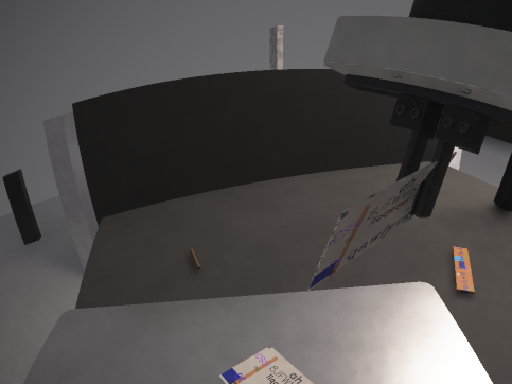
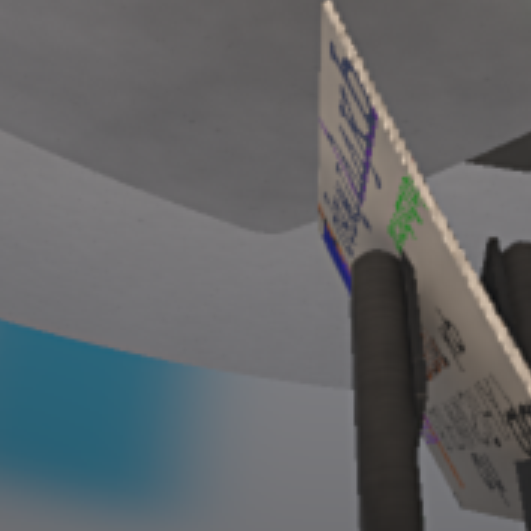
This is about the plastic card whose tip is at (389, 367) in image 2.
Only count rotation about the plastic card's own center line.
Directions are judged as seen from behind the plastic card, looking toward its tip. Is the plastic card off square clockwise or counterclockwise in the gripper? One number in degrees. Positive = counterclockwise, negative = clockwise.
23
